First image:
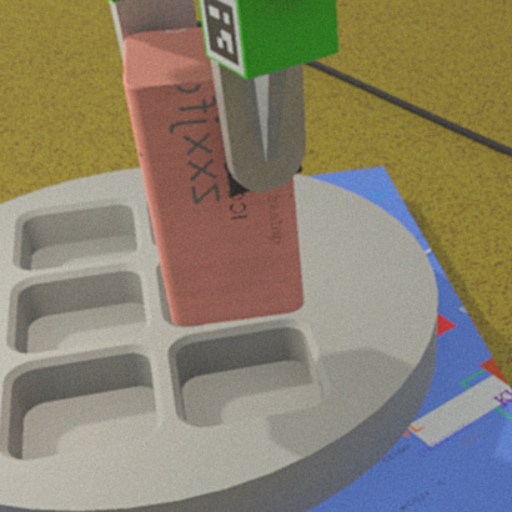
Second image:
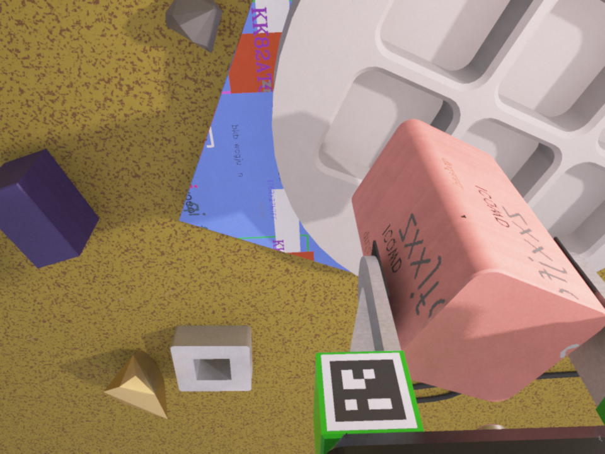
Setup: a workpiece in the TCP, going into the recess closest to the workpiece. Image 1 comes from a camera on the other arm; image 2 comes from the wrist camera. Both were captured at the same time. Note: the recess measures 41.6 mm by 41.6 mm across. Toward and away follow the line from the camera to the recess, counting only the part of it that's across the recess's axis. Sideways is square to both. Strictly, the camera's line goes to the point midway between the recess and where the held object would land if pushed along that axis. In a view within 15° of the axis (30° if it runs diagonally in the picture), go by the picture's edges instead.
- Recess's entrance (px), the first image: [247, 369]
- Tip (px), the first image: [234, 284]
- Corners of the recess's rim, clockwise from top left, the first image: [172, 340], [301, 319], [328, 400], [184, 426]
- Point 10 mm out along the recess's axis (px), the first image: [243, 343]
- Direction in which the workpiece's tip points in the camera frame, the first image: [0.02, 0.76, 0.65]
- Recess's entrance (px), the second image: [385, 138]
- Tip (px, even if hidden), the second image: [420, 182]
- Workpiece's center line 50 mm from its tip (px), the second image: [467, 287]
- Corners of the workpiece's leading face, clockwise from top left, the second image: [406, 115], [497, 159], [432, 237], [347, 203]
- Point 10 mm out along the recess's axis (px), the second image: [390, 150]
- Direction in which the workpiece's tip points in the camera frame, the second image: [-0.04, -0.61, 0.79]
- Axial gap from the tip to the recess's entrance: 25.1 mm
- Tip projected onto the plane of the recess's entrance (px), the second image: [405, 147]
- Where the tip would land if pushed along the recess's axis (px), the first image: [244, 351]

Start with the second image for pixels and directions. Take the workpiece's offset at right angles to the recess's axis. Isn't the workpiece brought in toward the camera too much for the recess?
No

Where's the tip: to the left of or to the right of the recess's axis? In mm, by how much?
Right, 5.4 mm

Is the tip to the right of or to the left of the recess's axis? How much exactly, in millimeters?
Right, 5.4 mm

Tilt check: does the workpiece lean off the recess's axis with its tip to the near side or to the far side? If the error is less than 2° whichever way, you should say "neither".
neither

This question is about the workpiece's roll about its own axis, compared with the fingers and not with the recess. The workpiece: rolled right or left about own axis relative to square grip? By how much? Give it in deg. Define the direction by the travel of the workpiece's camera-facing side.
Right, 26°

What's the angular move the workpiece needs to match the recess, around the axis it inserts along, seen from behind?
3 degrees counterclockwise

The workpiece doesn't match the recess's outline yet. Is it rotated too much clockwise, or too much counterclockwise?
It's rotated too much clockwise.
